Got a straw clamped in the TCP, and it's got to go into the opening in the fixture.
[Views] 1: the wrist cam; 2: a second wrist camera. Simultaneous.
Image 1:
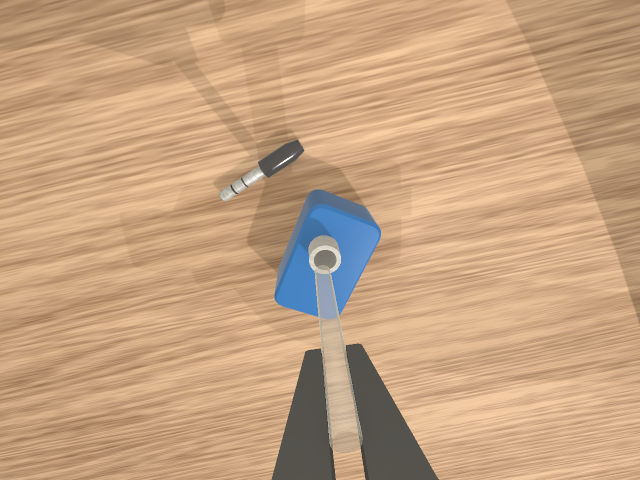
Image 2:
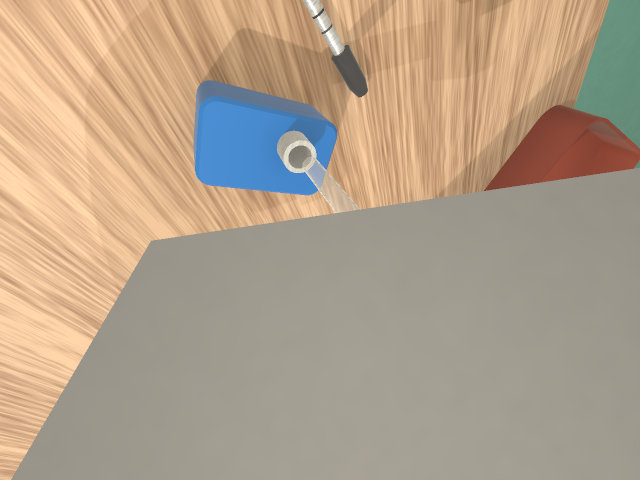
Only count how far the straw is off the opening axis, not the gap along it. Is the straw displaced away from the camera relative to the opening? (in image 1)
No

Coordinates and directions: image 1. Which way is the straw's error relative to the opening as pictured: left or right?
Left

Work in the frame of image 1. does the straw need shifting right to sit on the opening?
yes

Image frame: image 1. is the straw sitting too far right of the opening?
no

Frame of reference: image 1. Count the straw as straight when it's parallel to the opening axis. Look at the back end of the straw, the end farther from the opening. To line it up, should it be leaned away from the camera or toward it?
Away

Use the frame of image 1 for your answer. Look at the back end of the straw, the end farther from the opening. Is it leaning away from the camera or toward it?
Toward it

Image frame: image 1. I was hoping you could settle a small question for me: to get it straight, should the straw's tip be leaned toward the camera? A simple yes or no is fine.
Yes
